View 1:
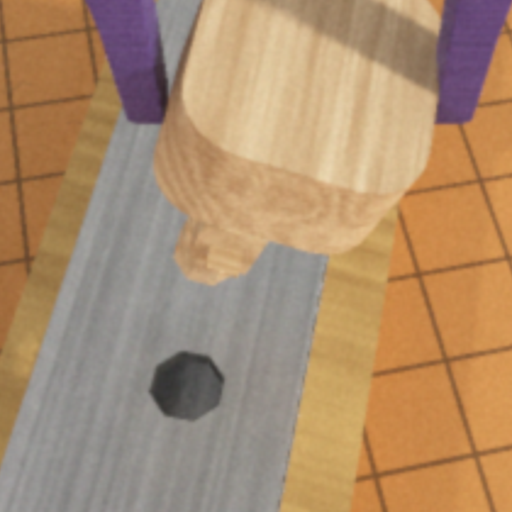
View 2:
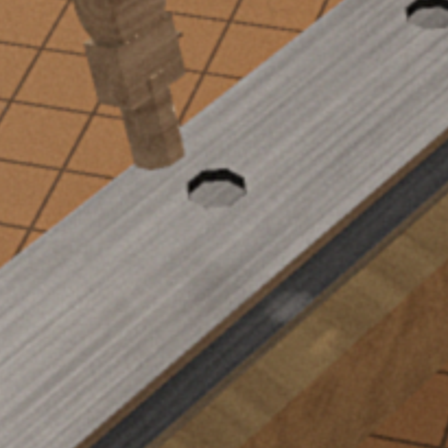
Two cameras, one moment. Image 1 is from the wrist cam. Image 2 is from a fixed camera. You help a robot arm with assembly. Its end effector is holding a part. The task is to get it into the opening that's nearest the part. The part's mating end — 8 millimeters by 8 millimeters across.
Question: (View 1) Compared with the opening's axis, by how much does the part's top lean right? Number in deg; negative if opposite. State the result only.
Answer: 13
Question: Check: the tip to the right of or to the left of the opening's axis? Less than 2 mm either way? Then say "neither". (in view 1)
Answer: right
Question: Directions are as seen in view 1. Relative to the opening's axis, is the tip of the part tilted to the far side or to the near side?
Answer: far side
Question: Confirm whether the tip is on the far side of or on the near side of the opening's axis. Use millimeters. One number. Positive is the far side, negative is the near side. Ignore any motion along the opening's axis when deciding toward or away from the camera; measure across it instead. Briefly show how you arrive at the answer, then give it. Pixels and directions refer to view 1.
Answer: View 1: tip at [205, 255], opening at [187, 385]
View 2: tip at [159, 157], opening at [216, 188]
Let g be the gap along the axis, d the offset away from view 1's camera, and s the offset to the right in view 1
s ≈ 3.9 mm
In view 1 it looks 16.1 mm out along the axis: 0.39 g + 0.92 d - 0.03 s = 16.1
In view 2 it looks 5.4 mm out along the axis: 0.75 g - 0.59 d + 0.29 s = 5.4
Solving: g = 14.7 mm, d = 11.4 mm
Final answer: 11.4
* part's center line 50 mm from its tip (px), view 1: [319, 62]
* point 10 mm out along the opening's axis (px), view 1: [183, 354]
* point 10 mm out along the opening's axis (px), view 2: [212, 140]
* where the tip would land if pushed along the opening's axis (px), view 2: [166, 227]
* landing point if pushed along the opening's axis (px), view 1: [208, 306]
